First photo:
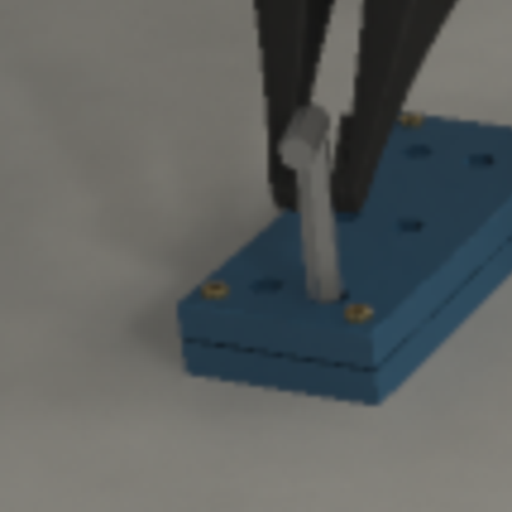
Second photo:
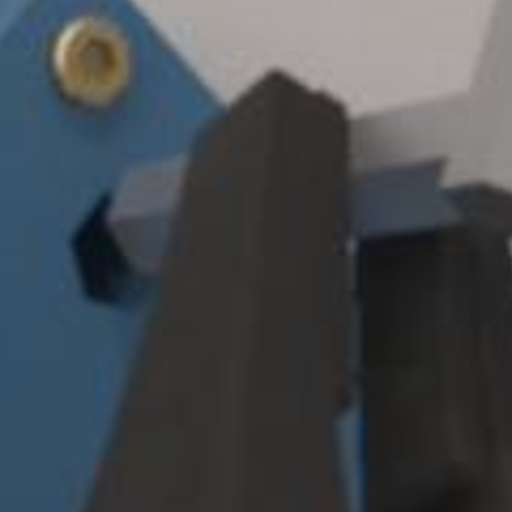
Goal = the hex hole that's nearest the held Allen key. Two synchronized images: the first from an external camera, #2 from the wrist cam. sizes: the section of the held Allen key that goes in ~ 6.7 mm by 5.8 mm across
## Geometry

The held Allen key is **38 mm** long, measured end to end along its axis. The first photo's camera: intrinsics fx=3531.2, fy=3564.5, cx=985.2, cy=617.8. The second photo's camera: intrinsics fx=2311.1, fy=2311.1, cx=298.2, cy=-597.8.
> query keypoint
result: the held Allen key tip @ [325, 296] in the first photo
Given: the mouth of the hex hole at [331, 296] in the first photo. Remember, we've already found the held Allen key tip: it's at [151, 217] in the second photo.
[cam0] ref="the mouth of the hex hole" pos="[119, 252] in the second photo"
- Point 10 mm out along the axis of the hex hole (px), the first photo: [326, 248]
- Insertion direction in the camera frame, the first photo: [0.00, 0.85, 0.53]
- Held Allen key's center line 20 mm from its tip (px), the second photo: [347, 180]
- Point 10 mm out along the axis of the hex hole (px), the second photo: [213, 239]
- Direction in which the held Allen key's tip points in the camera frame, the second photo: [-0.56, 0.36, 0.75]
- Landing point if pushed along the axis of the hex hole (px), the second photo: [142, 219]
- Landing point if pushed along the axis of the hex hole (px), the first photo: [325, 301]

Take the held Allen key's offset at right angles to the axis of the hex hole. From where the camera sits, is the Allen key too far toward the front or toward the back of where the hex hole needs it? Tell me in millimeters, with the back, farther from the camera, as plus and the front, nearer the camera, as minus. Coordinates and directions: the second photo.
+1.8 mm

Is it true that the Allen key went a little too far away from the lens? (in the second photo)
Yes

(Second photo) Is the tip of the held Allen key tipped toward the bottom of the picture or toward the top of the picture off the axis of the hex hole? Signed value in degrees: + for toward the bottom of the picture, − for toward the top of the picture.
1

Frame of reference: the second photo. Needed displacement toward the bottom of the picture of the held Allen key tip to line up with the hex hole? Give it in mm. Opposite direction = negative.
1.7

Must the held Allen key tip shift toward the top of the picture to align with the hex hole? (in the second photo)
No

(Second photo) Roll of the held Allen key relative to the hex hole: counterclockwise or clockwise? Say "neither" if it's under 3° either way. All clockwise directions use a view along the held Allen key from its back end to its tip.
Counterclockwise

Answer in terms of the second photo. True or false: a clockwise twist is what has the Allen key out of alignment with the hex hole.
False

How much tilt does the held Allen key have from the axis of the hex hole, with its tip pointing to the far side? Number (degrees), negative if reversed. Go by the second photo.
1
